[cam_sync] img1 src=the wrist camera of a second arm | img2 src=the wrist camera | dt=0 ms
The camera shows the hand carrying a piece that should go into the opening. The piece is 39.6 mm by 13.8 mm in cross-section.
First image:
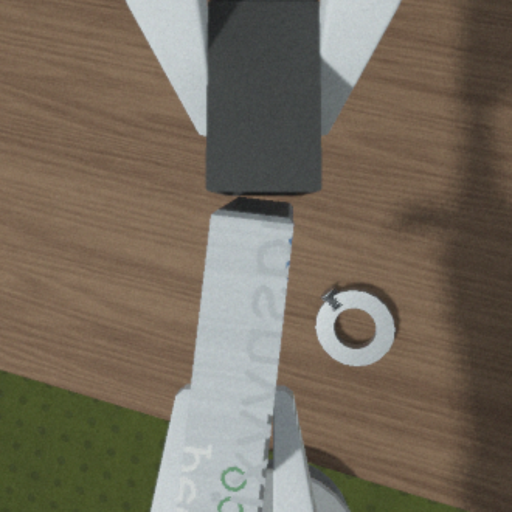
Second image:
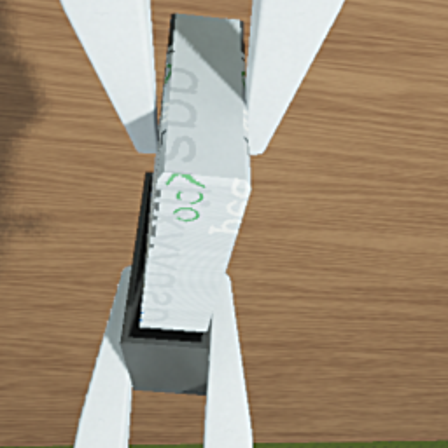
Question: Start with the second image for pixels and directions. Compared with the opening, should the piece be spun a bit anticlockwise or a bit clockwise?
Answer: clockwise
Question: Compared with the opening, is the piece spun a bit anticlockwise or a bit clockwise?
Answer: anticlockwise
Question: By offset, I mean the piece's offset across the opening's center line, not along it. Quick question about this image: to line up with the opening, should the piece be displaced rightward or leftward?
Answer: It should be displaced leftward.
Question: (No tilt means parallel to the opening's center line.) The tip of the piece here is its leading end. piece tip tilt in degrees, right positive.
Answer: -7
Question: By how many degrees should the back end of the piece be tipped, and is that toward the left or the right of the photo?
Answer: 7°, toward the left.
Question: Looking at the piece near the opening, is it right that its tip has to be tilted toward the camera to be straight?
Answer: No
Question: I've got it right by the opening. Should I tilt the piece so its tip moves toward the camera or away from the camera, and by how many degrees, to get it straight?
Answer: Tip away from the camera, 4°
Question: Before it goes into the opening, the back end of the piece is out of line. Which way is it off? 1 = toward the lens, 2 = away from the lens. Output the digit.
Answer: 2
